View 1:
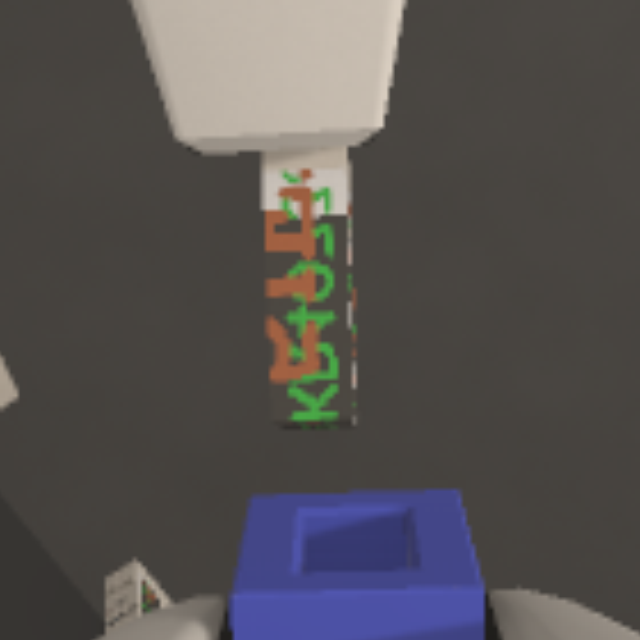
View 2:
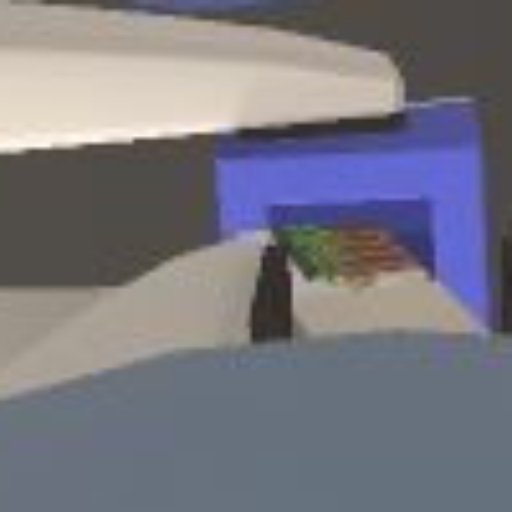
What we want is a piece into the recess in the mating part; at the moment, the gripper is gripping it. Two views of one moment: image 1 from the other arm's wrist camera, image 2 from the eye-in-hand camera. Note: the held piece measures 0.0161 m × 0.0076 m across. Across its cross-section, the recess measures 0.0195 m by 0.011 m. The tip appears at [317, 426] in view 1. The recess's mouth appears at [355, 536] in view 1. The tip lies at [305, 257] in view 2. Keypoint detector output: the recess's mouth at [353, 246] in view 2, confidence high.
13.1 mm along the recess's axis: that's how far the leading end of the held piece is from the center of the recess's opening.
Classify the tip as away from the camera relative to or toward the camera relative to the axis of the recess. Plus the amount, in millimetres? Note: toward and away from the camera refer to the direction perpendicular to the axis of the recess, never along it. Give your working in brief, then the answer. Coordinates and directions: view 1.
View 1: tip at [317, 426], recess at [355, 536]
View 2: tip at [305, 257], recess at [353, 246]
Let g be the gap along the axis, d the offset away from view 1's camera, and s the offset to the right in view 1
s ≈ -3.4 mm
In view 1 it looks 10.8 mm out along the axis: 0.95 g + 0.32 d = 10.8
In view 2 it looks -5.5 mm across the axis (right is positive): 0.99 d + 0.11 s = -5.5
Solving: g = 13.1 mm, d = -5.2 mm
Answer: 5.2 mm toward
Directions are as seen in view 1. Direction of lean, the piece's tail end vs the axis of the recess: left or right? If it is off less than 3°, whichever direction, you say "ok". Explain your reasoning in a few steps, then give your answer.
Tip at [317, 426]
20 mm back along its center line: [309, 220]
If it were straight, that would be at [309, 218]
The difference has a component of 0.5 px left
At about 10.5 px/mm, that's 0.5 / 10.5 = 0.0 mm
Its tail end leans asin(0.0 / 20) = 0° that way
Answer: ok
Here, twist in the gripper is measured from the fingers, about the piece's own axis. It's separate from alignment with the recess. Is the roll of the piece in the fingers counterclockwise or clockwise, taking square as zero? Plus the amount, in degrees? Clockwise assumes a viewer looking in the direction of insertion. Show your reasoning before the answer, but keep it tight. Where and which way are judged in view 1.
Across its tip, its midline runs from [278, 427] to [356, 424]
Square in the fingers, that would run from [278, 427] to [356, 424]
So it's rolled about 0°
Answer: 0°
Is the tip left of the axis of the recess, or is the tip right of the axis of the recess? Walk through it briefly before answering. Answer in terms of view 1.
Tip at [317, 426], recess at [355, 536]
Gap along the axis ≈ 13.1 mm
Pushed straight in, it lands at [322, 553]
Its miss has a component of 33.6 px left
Scale that way ≈ 9.9 px/mm
Offset = 33.6 / 9.9 = 3.4 mm
Answer: left
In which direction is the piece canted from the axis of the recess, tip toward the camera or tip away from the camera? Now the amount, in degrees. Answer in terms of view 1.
16° toward
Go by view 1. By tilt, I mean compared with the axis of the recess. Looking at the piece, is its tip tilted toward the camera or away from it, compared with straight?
toward
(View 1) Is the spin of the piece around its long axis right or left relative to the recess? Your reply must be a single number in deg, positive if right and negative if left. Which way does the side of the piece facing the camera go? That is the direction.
-1
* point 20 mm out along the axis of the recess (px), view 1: [349, 344]
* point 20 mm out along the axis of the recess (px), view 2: [351, 304]
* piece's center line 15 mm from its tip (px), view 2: [339, 299]
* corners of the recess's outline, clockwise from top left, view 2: [270, 207], [432, 199], [436, 286], [276, 293]
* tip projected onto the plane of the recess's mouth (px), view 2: [309, 222]
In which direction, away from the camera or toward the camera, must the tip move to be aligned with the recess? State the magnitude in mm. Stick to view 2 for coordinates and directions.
2.6 mm away
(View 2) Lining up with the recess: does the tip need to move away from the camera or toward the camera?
away
